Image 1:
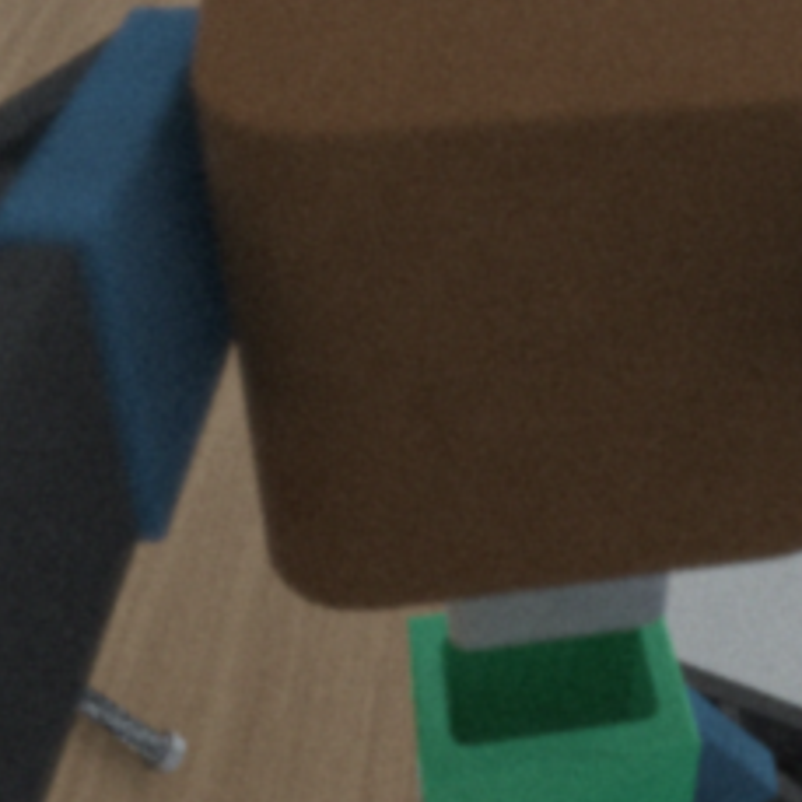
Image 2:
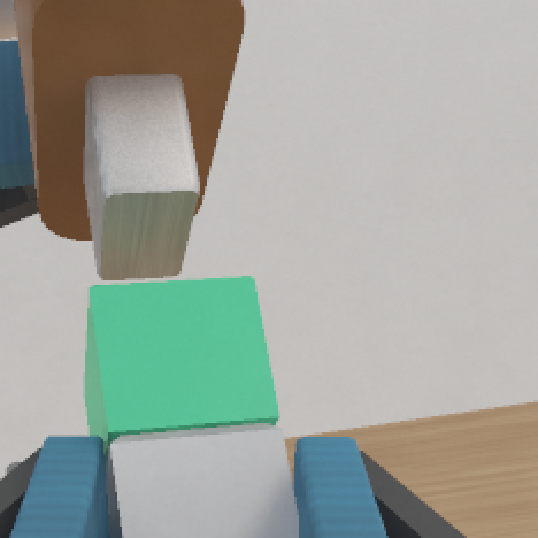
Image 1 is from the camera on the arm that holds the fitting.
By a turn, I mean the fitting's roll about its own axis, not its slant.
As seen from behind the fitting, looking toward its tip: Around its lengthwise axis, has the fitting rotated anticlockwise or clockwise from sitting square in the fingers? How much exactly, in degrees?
anticlockwise, 10.8°

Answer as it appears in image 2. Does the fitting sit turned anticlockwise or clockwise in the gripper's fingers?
clockwise

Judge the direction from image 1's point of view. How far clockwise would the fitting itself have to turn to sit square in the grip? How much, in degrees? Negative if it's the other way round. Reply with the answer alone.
10.8

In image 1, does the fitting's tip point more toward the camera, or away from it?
away
